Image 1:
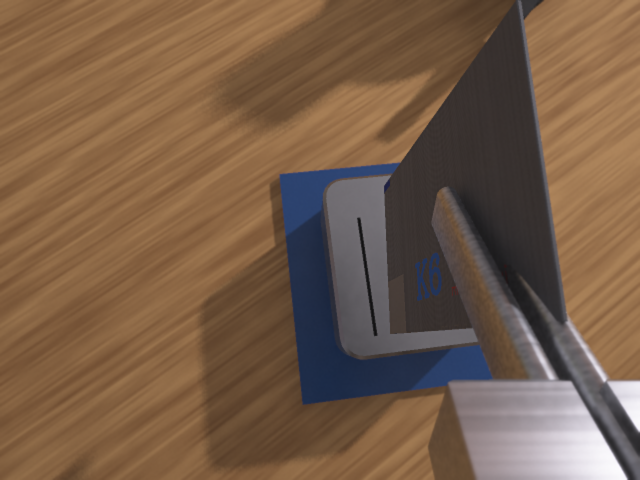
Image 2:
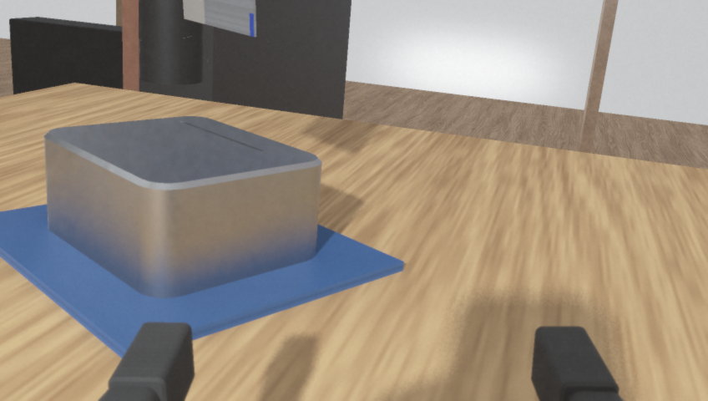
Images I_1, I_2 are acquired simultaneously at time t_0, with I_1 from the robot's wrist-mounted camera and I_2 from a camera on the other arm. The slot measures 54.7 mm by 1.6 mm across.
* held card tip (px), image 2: [217, 27]
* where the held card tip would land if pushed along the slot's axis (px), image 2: [215, 135]

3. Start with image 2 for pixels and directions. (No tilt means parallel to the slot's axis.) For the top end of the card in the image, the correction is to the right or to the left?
right

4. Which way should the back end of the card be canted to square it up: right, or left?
It should be canted right.
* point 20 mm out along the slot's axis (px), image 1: [373, 267]
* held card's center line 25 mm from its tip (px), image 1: [410, 239]
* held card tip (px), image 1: [388, 256]
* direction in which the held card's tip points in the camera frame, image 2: [-0.02, 0.93, 0.35]
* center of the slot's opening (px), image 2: [218, 135]

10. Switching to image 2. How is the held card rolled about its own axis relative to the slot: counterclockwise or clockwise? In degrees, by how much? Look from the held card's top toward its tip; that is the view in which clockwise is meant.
7° clockwise

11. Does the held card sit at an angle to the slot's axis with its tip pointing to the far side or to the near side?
far side

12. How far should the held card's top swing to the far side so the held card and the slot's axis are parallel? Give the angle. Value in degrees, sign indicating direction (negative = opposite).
+3
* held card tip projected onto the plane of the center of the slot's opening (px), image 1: [370, 274]
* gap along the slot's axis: 40.7 mm
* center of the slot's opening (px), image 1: [366, 274]
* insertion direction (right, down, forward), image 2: [-0.08, 0.95, 0.30]

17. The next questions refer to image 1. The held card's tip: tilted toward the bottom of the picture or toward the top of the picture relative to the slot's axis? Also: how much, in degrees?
1° down
